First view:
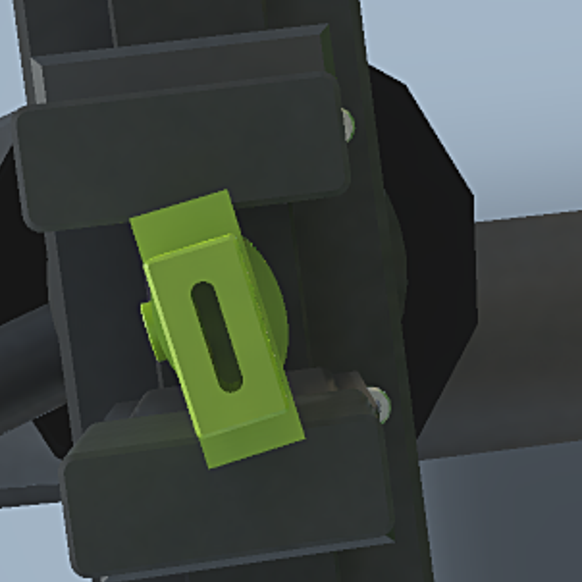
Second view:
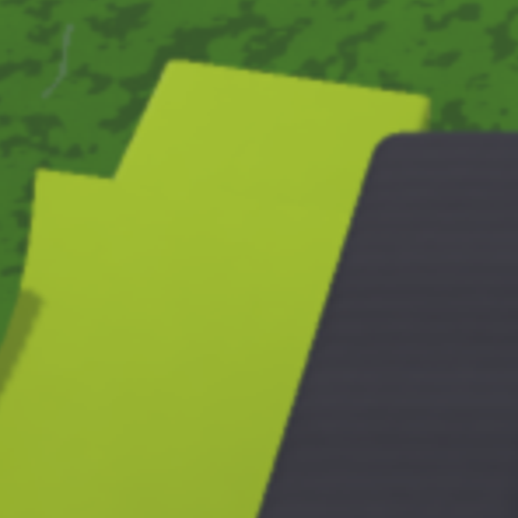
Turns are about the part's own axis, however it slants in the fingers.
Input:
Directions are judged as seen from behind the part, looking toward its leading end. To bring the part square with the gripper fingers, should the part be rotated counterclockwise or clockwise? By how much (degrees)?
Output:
counterclockwise, 10 degrees
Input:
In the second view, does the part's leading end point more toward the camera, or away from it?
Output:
away
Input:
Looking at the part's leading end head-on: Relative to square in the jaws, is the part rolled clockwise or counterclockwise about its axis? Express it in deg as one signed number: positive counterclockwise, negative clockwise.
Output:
10
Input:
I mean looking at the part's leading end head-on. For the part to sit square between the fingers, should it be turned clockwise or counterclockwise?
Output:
clockwise
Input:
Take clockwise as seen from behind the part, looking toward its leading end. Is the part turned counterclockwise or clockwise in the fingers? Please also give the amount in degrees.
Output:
clockwise, 10 degrees
